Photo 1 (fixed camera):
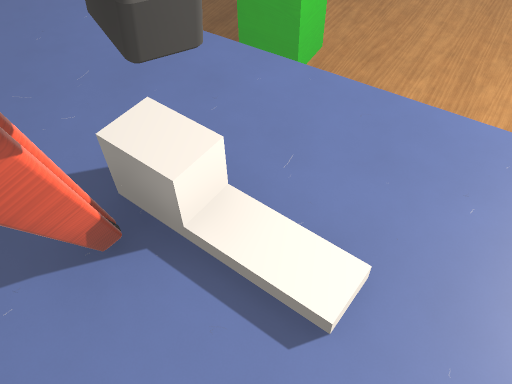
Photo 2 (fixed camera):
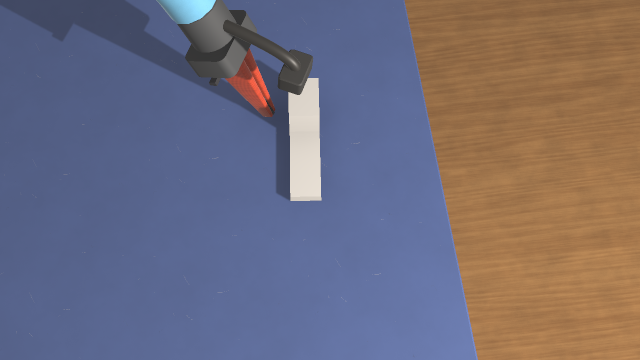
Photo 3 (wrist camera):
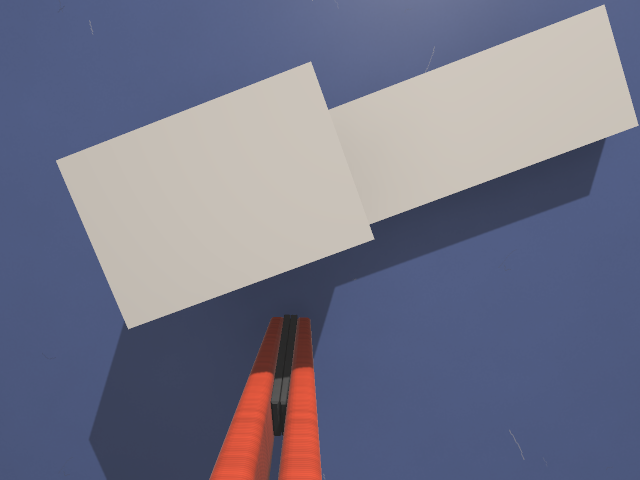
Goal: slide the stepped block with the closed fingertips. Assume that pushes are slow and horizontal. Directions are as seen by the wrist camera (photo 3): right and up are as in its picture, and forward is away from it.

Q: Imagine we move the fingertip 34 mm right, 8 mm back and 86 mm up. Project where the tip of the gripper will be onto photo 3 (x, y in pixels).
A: (392, 72)

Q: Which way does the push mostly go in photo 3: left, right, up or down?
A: up

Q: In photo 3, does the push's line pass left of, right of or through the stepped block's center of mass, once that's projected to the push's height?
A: Right of it

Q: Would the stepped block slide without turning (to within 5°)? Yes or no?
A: No
